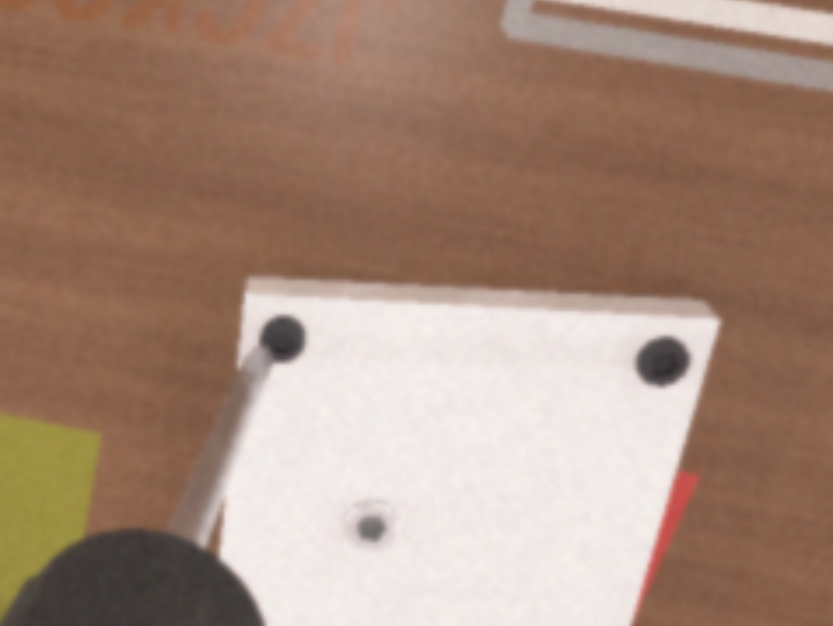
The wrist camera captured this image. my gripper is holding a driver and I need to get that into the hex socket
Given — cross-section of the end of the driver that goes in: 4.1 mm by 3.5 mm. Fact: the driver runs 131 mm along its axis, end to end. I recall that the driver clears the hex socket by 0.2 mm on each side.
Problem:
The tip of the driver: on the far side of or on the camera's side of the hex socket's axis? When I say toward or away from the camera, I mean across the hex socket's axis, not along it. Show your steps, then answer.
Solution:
Tip at (259, 359), hex socket at (371, 528)
Gap along the axis ≈ 3.2 mm
Pushed straight in, it lands at (260, 352)
Its miss has a component of 181.4 px towards the camera
Scale that way ≈ 6.88 px/mm
Offset = 181.4 / 6.88 = 26.4 mm
So: Camera's side
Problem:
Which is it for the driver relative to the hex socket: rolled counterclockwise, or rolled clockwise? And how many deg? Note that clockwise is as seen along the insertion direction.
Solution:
Can't tell exactly from this view: probably between 8 deg clockwise and 24 deg counterclockwise. A closer look or another angle would help.
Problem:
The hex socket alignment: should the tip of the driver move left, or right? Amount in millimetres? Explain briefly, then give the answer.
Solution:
Tip at (259, 359), hex socket at (371, 528)
Gap along the axis ≈ 3.2 mm
Pushed straight in, it lands at (260, 352)
Its miss has a component of 109.9 px left
Scale that way ≈ 7.49 px/mm
Offset = 109.9 / 7.49 = 14.7 mm
So: Right, 14.7 mm
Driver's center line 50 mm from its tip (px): (195, 513)
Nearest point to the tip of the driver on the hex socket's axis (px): (371, 538)
